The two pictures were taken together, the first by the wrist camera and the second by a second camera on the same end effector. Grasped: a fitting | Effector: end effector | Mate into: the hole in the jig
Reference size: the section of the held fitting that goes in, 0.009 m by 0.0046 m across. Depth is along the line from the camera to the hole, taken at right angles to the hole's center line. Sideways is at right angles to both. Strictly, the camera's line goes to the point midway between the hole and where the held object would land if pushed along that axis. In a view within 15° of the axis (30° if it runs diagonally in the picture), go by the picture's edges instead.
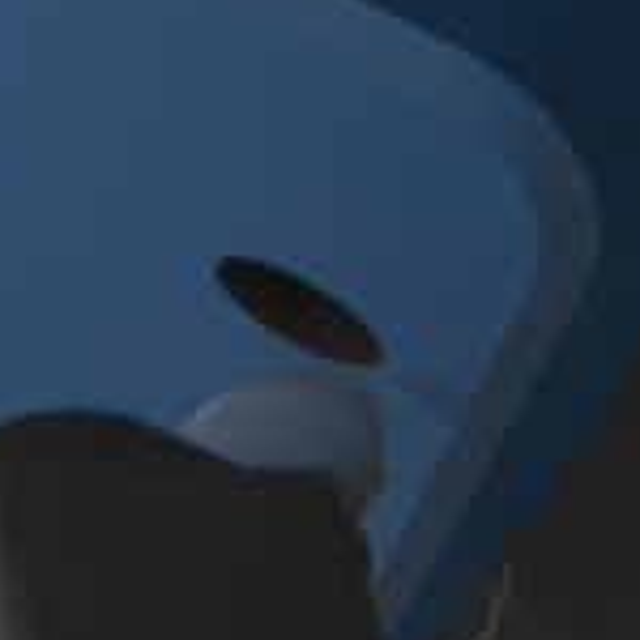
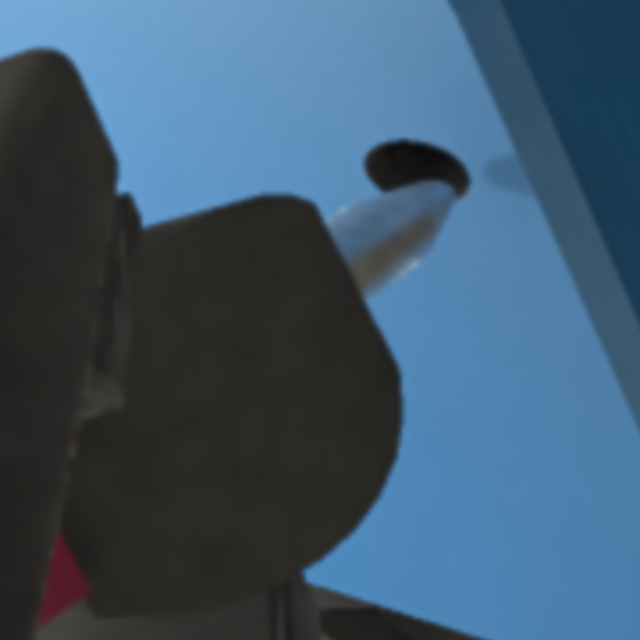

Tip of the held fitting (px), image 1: (339, 389)
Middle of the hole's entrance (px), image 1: (297, 311)
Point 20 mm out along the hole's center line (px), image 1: (66, 558)
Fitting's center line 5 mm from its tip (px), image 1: (291, 448)
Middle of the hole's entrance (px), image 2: (415, 173)
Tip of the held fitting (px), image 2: (430, 197)
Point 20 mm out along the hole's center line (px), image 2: (189, 364)
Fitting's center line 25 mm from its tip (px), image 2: (119, 427)
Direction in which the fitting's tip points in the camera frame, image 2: [0.69, -0.47, 0.55]
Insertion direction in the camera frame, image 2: [0.68, -0.55, 0.48]
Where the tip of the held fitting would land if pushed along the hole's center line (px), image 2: (461, 171)
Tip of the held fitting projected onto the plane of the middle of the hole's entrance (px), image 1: (372, 353)
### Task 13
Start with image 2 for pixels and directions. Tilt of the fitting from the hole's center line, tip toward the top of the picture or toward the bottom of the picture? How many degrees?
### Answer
Down, 3°
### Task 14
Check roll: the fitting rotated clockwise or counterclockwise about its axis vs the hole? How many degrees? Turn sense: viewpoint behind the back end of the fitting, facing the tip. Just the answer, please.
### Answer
Counterclockwise, 8°
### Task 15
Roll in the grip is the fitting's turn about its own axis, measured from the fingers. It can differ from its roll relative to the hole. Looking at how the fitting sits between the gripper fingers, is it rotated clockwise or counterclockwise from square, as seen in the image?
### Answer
Counterclockwise
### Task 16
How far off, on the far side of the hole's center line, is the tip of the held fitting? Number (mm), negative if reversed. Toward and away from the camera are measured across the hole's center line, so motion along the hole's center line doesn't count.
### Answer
-3.7
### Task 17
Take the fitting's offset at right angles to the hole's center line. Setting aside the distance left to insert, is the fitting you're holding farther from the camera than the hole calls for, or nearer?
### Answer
Nearer
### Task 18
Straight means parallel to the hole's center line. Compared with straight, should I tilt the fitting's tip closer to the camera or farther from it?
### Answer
Closer to the camera.
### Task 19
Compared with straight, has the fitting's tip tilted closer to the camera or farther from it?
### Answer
Farther from the camera.
